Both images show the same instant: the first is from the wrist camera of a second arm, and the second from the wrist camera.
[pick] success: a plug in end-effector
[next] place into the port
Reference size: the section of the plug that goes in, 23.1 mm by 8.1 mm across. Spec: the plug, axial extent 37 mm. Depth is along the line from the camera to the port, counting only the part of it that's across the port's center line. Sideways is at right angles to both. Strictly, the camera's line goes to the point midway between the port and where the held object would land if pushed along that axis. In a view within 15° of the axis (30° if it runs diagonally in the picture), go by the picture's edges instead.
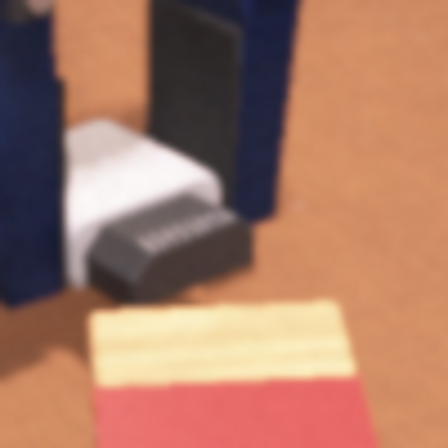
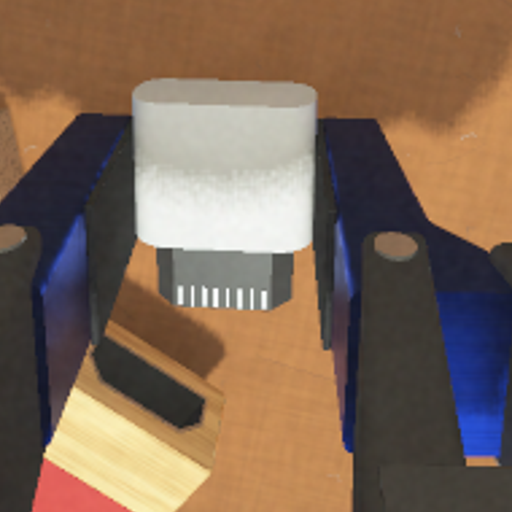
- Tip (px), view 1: [196, 262]
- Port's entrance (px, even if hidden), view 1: [212, 364]
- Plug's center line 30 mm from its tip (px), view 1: [71, 190]
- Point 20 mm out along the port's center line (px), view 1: [199, 282]
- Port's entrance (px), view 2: [147, 385]
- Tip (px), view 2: [225, 293]
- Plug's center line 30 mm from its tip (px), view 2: [225, 131]
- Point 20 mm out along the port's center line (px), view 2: [208, 313]
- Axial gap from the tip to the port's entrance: 25 mm
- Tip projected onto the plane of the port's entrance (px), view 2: [147, 385]
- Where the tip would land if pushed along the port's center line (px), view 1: [212, 364]
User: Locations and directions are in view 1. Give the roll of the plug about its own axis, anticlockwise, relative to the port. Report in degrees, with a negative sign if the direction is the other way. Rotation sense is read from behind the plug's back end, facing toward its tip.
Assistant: 1
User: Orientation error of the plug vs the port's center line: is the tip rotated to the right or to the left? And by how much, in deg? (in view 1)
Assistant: Right, 35°
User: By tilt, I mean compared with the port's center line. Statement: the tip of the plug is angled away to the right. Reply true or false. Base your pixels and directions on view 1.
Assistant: true
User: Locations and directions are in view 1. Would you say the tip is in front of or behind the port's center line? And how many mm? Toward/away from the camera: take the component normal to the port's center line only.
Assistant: 0 mm
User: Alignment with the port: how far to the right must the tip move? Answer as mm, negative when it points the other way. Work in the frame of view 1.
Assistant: 0
